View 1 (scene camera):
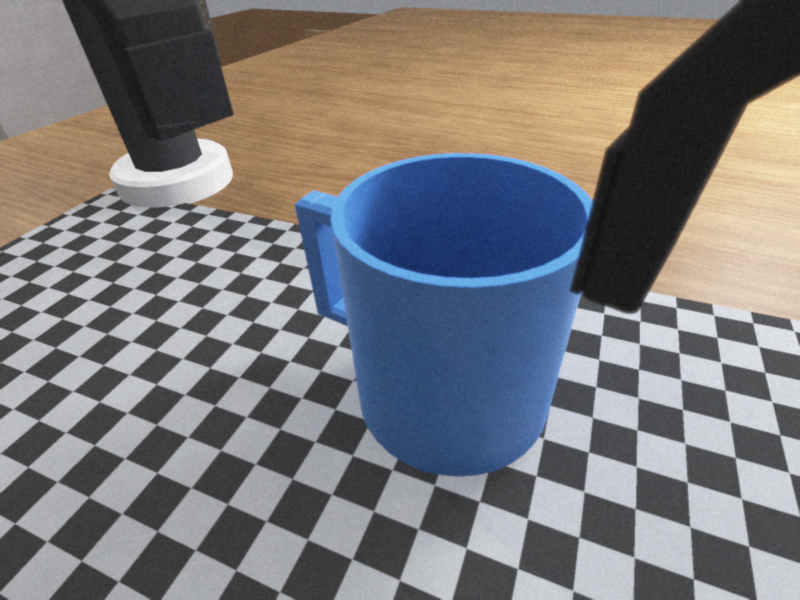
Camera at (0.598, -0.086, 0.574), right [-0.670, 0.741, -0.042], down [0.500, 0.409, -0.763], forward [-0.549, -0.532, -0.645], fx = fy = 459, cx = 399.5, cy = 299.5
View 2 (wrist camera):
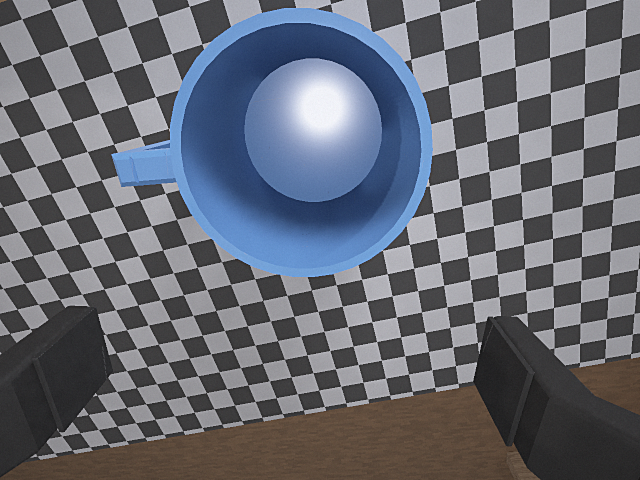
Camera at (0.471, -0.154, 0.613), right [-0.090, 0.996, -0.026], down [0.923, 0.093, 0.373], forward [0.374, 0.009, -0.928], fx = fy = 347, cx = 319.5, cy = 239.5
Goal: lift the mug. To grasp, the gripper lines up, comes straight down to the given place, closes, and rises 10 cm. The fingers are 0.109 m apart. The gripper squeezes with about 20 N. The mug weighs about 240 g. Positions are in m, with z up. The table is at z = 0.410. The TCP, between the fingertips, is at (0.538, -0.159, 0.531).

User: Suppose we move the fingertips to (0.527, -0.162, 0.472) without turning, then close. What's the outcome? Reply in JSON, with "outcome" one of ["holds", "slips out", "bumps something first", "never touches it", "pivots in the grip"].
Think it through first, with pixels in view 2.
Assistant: Open fingertips: (176, 233) and (425, 238)
Their height above the table: 0.062 m
Way in: clear.
The fingers overlap it by 0.030 m from their tips.
They meet a corner or a slope.
That's too steep for friction to hold.
Answer: {"outcome": "slips out"}

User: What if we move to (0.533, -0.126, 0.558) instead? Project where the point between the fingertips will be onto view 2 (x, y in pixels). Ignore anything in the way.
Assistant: (428, 421)

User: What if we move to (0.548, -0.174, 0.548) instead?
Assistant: (222, 412)

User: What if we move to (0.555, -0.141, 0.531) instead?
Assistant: (345, 395)

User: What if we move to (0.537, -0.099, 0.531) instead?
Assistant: (494, 361)

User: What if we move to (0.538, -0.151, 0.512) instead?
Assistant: (318, 310)

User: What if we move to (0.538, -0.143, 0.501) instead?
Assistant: (341, 296)

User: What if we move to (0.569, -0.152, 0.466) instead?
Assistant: (314, 310)
